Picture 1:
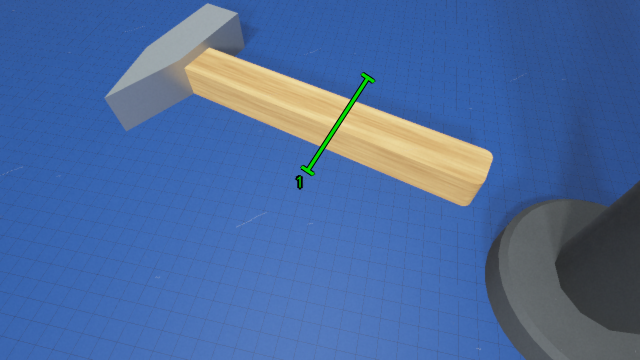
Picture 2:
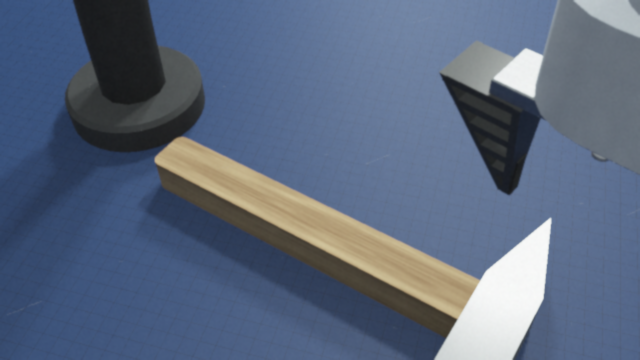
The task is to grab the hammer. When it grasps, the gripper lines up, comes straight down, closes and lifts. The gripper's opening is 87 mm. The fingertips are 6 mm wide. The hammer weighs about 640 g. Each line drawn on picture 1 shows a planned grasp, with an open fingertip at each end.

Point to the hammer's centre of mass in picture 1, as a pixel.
(200, 63)

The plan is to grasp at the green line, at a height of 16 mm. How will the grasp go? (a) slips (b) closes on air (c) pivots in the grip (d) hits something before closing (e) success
c
